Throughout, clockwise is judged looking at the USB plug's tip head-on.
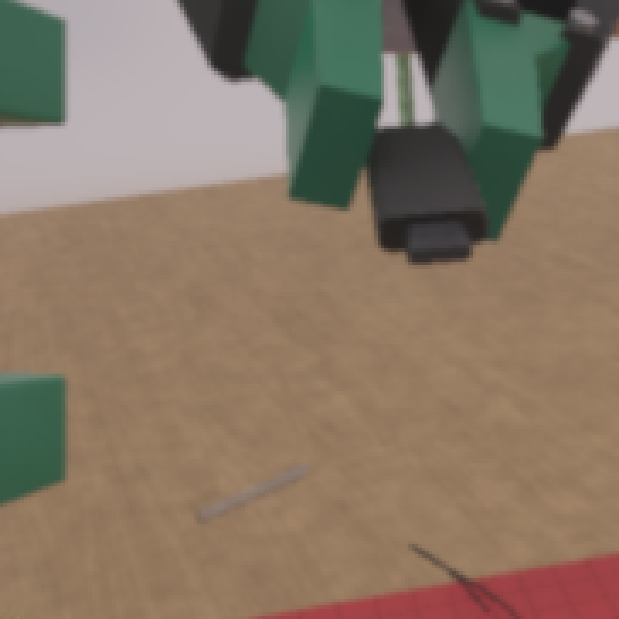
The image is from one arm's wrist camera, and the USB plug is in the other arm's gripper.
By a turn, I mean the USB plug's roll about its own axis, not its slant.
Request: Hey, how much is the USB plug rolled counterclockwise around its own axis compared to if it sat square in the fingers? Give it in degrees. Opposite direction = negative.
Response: 19
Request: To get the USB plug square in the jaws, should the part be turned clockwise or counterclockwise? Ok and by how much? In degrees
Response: 19 degrees clockwise
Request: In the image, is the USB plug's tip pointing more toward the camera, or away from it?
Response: toward
